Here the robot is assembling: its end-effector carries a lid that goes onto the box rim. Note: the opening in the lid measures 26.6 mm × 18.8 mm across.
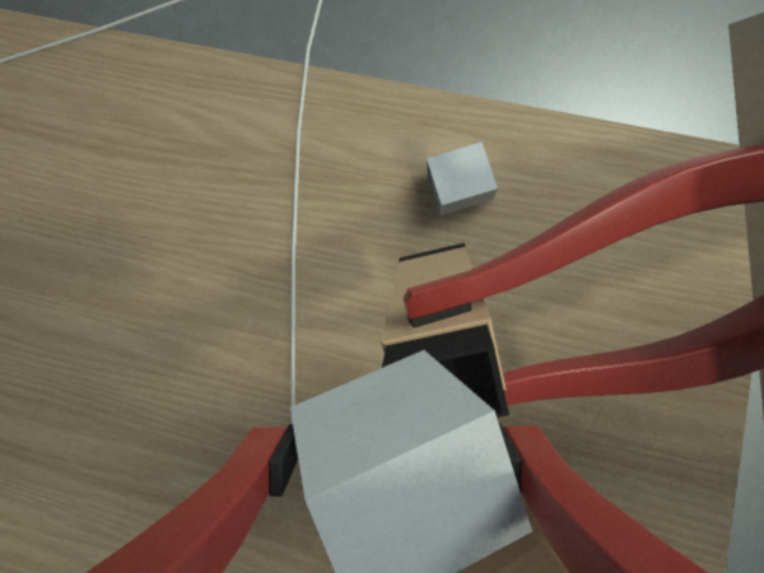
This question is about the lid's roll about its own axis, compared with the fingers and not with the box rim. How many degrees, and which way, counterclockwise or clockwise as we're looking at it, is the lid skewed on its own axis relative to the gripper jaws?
19 degrees counterclockwise
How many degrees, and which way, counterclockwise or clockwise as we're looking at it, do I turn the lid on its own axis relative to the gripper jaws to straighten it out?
19 degrees clockwise
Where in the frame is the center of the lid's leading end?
[375, 423]
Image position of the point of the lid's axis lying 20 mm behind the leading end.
[402, 471]
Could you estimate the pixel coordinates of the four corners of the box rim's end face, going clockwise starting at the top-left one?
[381, 368], [494, 345], [509, 415], [400, 436]
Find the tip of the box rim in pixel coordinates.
[445, 391]
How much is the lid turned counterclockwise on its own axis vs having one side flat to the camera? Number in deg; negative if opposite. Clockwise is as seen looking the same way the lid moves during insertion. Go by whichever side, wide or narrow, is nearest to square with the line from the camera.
-7
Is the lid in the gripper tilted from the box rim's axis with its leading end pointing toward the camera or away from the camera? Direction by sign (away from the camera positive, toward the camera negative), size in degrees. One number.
8
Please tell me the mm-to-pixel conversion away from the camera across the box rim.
4.2
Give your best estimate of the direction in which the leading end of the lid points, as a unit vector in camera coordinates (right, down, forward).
[-0.27, -0.11, 0.96]
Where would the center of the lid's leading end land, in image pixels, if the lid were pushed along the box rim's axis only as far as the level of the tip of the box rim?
[379, 404]
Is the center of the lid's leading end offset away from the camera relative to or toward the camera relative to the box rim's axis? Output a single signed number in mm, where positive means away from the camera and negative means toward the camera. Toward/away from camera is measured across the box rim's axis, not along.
4.1
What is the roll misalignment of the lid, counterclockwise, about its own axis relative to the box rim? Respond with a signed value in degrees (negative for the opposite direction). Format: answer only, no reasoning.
4
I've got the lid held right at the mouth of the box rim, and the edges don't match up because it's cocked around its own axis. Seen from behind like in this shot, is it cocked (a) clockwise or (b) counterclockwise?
b
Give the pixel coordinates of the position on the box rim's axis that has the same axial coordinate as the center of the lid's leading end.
[447, 410]
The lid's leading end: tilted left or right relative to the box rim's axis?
left
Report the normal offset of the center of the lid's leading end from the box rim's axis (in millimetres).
15.0
